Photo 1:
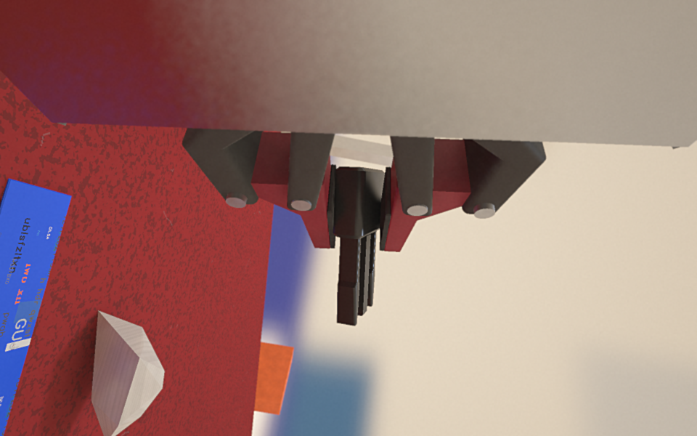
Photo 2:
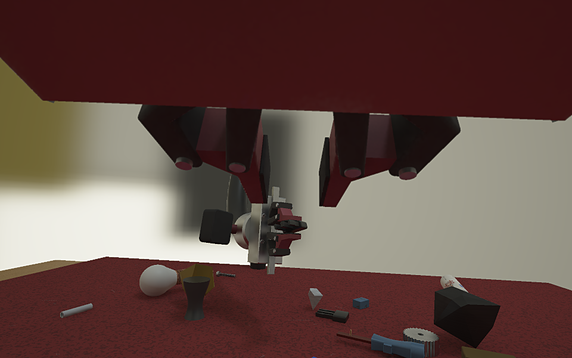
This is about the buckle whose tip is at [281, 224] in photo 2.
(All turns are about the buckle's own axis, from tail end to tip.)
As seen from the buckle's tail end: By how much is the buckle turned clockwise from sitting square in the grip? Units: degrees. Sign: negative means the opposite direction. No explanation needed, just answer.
+17
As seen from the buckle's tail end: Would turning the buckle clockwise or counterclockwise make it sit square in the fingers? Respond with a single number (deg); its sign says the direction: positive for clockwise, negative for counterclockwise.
-17
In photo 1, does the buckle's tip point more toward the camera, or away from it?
Away
